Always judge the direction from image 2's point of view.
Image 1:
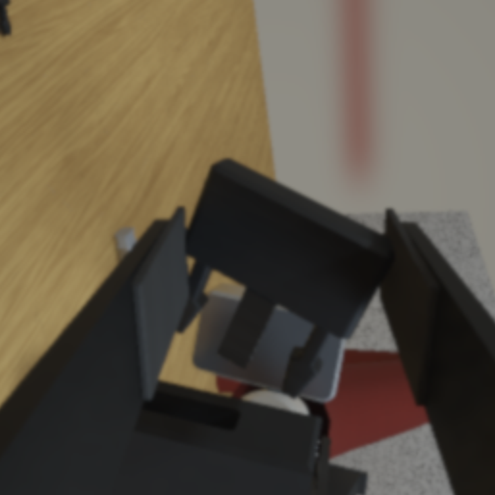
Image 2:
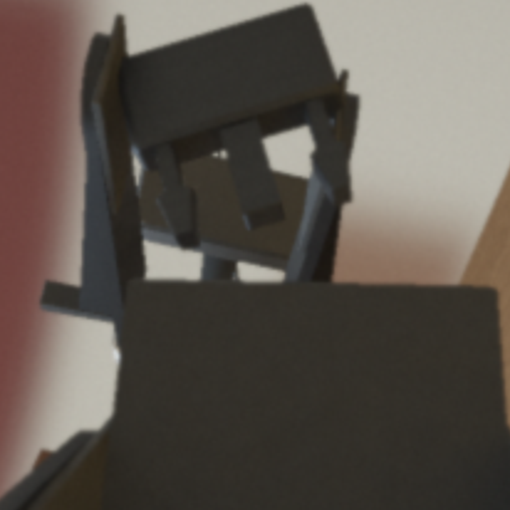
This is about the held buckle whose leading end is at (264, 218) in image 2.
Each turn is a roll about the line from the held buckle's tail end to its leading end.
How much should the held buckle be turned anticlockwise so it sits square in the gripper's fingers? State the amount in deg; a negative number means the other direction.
-17
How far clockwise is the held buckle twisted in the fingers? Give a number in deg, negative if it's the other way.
-17
